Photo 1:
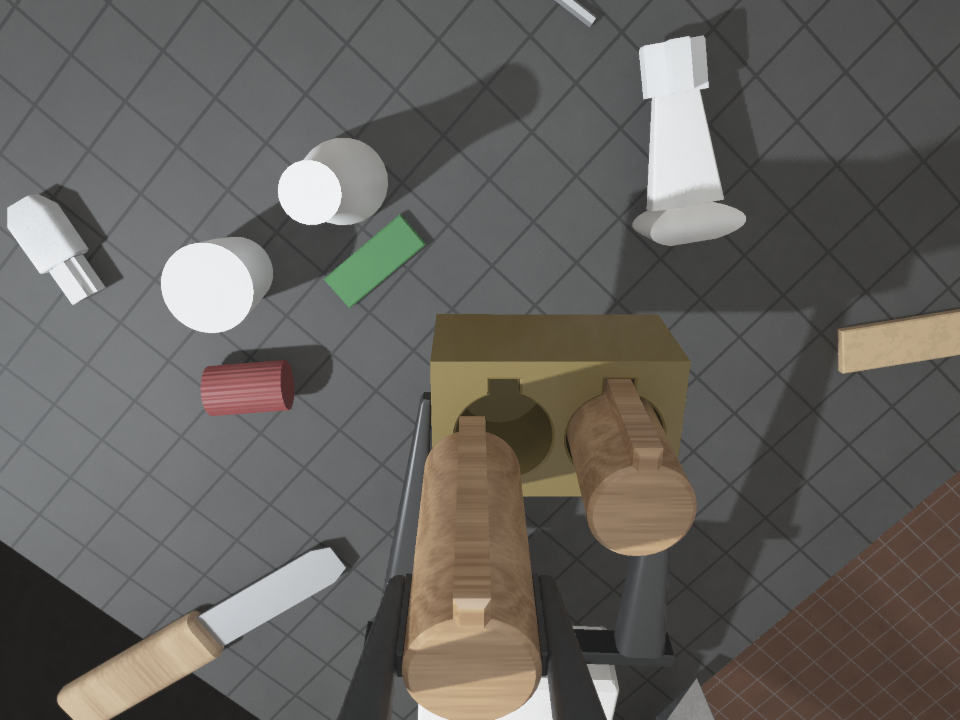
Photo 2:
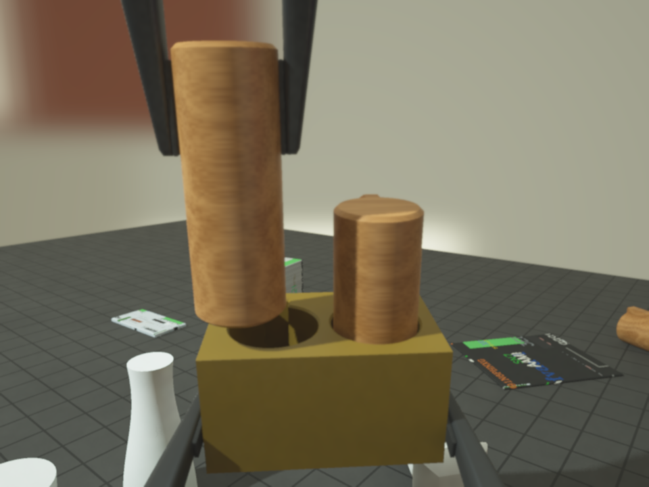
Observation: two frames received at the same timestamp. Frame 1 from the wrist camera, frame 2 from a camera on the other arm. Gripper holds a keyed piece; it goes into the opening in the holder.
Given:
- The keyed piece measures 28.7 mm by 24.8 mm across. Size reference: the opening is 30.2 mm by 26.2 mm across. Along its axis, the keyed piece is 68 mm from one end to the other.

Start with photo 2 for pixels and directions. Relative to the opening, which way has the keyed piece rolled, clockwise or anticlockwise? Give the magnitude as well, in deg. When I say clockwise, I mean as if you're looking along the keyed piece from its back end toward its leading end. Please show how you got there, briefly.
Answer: Across its leading end, its midline runs from [201, 310] to [281, 307]
Matched to the opening, that would run from [201, 310] to [281, 307]
So it's rolled about 0°
=> 0°

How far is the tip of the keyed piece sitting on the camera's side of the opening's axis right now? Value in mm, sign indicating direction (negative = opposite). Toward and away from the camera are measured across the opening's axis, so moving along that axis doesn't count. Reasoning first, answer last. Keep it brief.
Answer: Photo 2: leading end at [241, 309], opening at [273, 324]
Photo 1: leading end at [472, 469], opening at [503, 437]
Let g be the gap along the axis, d the offset away from photo 2's camera, and s the offset to the right in photo 2
s ≈ -8.9 mm
In photo 2 it looks 4.7 mm out along the axis: 0.89 g + 0.46 d + 0.02 s = 4.7
In photo 1 it looks 7.7 mm out along the axis: 0.49 g - 0.87 d = 7.7
Solving: g = 7.8 mm, d = -4.5 mm
=> +4.5

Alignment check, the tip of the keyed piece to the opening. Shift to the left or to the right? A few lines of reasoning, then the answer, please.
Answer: Leading end at [241, 309], opening at [273, 324]
Gap along the axis ≈ 7.7 mm
Pushed straight in, it lands at [243, 333]
Its miss has a component of 31.3 px to the left
Scale that way ≈ 3.52 px/mm
Offset = 31.3 / 3.52 = 8.9 mm
=> Right

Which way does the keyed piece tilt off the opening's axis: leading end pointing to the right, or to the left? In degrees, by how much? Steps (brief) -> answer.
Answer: Leading end at [241, 309]
50 mm back along its center line: [229, 123]
If it were straight, that would be at [229, 123]
The difference has a component of 0.0 px to the right
At about 4.14 px/mm, that's 0.0 / 4.14 = 0.0 mm
Its back end leans asin(0.0 / 50) = 0° that way
=> 0°
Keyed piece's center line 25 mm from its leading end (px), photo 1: [472, 528]
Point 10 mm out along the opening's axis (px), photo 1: [505, 457]
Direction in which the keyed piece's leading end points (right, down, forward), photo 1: [-0.01, -0.40, 0.92]
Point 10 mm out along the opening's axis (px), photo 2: [272, 292]
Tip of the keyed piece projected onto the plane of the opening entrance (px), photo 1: [472, 454]
